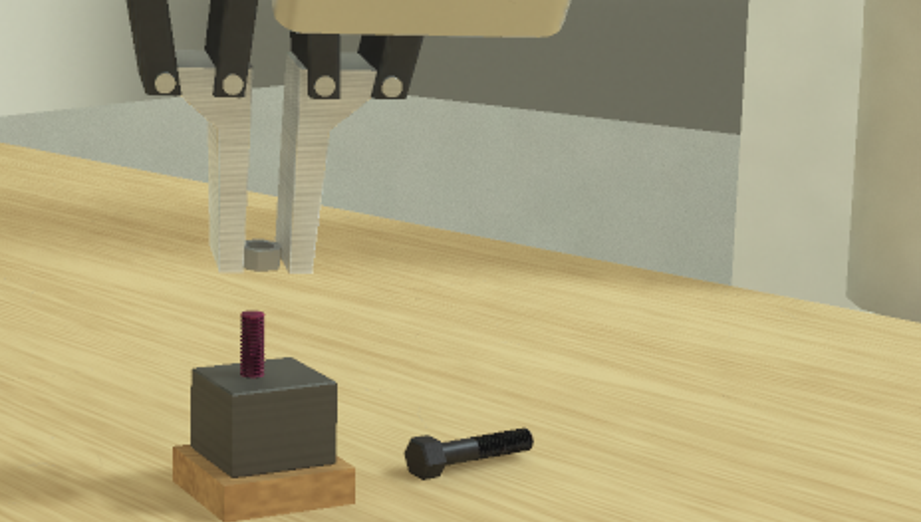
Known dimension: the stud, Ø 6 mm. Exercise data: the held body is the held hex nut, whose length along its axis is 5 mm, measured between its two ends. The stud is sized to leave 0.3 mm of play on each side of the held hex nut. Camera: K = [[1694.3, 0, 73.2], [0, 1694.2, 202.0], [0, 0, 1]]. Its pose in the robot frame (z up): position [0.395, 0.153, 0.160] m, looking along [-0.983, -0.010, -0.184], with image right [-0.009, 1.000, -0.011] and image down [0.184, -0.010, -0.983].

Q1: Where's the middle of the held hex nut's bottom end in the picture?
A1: (259, 265)
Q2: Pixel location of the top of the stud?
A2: (252, 313)
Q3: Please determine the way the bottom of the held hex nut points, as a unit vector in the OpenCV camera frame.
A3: [-0.02, 0.96, 0.26]
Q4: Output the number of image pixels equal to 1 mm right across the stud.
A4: 4.2
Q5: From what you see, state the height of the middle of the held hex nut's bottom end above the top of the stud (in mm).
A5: 11.5 mm
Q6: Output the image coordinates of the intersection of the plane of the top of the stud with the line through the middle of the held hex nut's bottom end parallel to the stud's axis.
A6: (258, 313)
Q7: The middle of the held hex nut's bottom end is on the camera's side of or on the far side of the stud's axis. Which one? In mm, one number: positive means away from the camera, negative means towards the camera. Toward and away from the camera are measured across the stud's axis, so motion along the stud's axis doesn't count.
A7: 0.4
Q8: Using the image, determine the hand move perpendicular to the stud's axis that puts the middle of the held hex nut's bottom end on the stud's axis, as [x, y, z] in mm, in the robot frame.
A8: [0.2, -1.4, 0.0]
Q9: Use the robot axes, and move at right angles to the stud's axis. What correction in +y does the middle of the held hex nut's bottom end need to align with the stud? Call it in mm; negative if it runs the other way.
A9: -1.4
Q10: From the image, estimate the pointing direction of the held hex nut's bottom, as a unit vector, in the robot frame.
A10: [-0.08, -0.04, -1.00]
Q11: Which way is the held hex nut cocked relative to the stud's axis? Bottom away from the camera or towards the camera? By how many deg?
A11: away, 4.3°
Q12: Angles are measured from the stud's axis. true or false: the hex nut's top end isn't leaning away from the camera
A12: true
